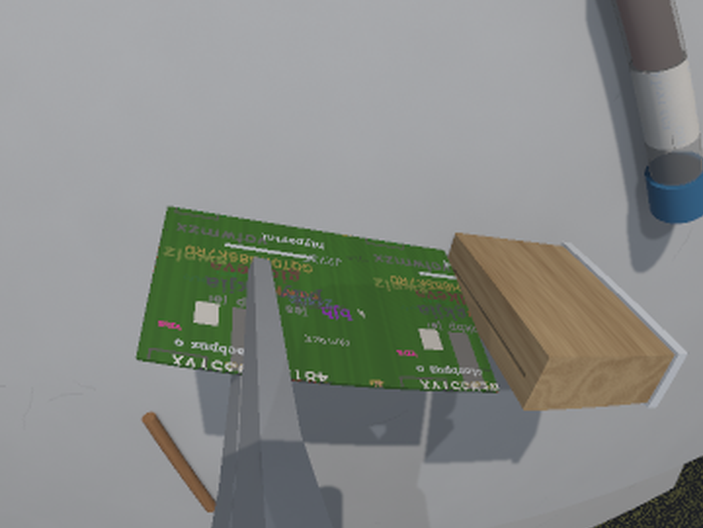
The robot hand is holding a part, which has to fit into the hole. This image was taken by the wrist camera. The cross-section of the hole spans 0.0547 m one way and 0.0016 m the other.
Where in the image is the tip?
(469, 313)
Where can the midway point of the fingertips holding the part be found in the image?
(255, 270)
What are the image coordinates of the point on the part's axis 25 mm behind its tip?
(389, 305)
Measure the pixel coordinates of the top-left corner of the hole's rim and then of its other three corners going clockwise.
(453, 266), (524, 373), (522, 378), (451, 271)
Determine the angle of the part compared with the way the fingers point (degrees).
90
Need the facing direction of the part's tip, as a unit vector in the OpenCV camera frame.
[0.98, 0.17, 0.12]
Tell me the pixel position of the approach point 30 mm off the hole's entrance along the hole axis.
(383, 307)
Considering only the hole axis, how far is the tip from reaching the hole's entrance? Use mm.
2.8 mm
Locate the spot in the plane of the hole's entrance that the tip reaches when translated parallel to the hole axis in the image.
(478, 314)
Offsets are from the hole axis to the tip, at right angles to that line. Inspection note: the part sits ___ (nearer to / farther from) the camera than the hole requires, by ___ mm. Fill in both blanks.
Farther from, 3.4 mm
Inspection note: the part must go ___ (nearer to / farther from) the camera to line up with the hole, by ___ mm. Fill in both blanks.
Nearer to, 3.4 mm
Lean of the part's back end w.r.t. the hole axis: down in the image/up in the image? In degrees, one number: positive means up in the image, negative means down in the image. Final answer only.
1
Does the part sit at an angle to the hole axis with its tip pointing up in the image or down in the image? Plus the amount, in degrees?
1 degree down
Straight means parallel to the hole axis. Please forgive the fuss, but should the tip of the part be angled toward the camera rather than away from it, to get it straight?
Yes
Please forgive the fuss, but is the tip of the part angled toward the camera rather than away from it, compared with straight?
No
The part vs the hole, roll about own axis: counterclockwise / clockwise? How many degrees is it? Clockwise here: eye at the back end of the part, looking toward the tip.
13 degrees clockwise
